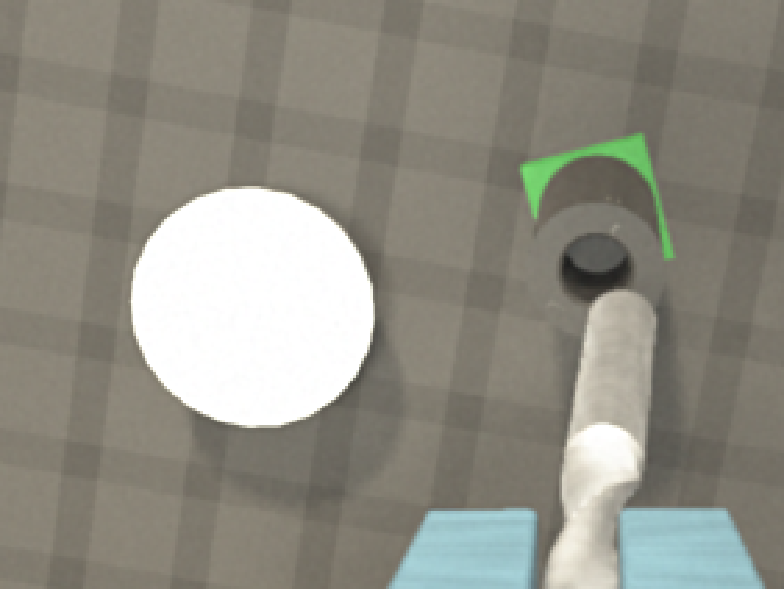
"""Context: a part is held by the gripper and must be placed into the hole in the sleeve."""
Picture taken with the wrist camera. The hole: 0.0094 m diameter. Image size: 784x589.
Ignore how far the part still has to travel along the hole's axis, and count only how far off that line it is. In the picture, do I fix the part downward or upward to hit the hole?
Fix it downward in the picture.
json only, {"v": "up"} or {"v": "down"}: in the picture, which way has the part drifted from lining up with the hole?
{"v": "up"}
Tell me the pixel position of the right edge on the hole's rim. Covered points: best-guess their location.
[630, 271]
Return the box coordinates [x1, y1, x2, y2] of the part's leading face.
[596, 293, 649, 342]
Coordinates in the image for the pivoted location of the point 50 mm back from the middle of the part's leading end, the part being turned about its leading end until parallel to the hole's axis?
[626, 456]
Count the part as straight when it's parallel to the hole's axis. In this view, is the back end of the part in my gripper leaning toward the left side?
Yes
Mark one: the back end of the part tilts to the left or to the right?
left
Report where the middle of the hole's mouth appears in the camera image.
[596, 271]
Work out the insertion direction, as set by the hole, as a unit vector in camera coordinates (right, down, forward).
[-0.02, -0.28, 0.96]
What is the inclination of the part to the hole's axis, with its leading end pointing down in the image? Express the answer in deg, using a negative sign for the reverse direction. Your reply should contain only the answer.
-10
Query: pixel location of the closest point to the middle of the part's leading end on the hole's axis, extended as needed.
[594, 325]
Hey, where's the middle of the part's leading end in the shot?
[622, 318]
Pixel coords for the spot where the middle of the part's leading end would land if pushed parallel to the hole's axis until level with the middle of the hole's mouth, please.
[620, 264]
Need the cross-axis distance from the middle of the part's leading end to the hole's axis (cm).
0.35 cm
